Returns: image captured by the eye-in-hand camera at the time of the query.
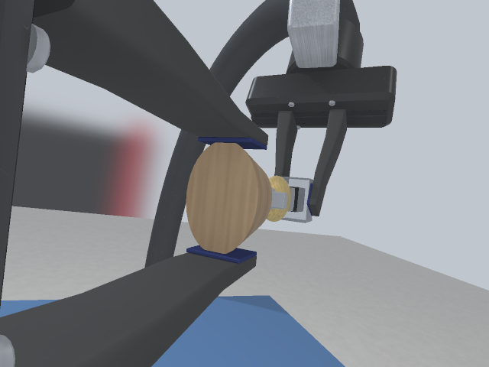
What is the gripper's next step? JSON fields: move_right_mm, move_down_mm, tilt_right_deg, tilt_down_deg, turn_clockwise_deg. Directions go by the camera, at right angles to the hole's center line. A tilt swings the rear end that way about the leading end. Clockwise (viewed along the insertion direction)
{"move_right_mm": 0.0, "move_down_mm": 0.0, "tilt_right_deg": 0, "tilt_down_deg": 0, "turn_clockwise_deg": 0}
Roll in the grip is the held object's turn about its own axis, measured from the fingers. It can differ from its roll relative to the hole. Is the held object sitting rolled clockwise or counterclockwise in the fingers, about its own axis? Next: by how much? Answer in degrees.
0°
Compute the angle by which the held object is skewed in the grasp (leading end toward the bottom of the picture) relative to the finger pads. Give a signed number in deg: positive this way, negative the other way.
0
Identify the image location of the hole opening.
(292, 199)
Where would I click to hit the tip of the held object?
(292, 199)
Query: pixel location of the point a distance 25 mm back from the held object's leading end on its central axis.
(282, 198)
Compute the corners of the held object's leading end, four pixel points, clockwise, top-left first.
(290, 191), (295, 192), (293, 206), (289, 206)
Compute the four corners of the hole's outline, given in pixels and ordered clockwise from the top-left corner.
(289, 186), (298, 187), (296, 212), (286, 211)
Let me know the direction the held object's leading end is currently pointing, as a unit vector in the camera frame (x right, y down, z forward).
[0.41, 0.06, 0.91]
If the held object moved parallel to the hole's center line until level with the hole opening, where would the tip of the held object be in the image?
(292, 199)
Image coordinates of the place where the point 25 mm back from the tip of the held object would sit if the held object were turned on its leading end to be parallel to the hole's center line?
(282, 198)
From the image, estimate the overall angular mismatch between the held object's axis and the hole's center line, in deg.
0
